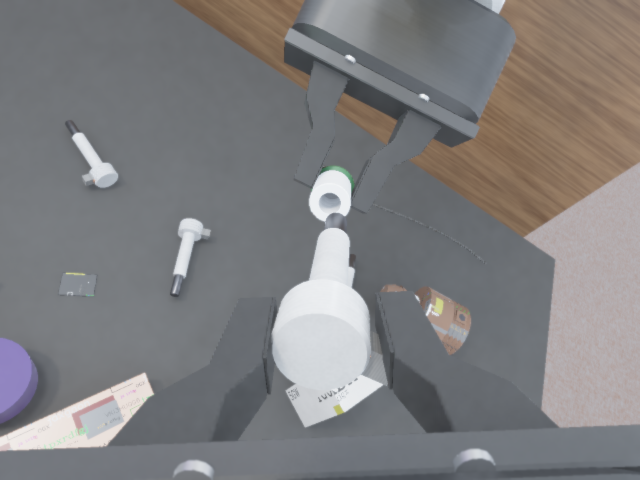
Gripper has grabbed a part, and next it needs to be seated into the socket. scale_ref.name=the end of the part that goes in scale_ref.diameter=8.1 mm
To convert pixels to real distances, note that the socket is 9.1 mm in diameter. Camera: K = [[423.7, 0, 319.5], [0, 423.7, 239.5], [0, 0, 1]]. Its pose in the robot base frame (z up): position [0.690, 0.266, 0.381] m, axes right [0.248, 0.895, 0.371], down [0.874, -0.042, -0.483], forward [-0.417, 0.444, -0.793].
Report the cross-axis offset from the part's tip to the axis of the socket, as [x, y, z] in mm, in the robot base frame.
[-2.7, -3.2, 0.7]
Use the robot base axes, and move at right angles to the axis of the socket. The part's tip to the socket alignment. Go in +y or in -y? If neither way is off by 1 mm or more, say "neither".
-y
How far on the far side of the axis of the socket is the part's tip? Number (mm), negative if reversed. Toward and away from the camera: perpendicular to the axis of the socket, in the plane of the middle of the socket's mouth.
2.2
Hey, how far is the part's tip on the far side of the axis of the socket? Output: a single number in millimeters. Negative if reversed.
2.2
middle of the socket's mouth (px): [329, 203]
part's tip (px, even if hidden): [336, 222]
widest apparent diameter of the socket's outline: 22 px
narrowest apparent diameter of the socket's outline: 21 px
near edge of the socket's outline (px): [331, 192]
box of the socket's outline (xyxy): [318, 192, 340, 213]
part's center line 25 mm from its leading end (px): [332, 250]
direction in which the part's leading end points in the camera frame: [0.08, -0.40, 0.91]
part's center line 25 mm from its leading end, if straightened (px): [332, 250]
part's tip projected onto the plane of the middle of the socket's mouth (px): [337, 209]
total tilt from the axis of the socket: 0 degrees
